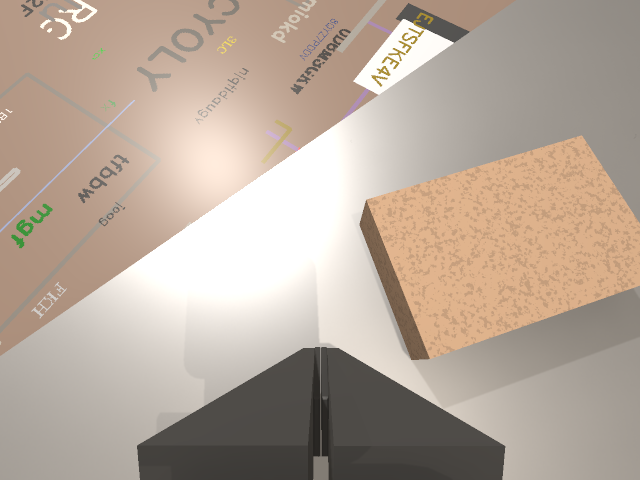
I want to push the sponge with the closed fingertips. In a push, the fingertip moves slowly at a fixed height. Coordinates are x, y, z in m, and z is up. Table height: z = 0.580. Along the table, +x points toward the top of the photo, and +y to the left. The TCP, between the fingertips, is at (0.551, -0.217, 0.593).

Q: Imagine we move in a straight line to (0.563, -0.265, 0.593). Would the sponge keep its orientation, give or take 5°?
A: No

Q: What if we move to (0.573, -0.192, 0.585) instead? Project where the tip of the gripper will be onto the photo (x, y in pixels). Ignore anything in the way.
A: (256, 311)
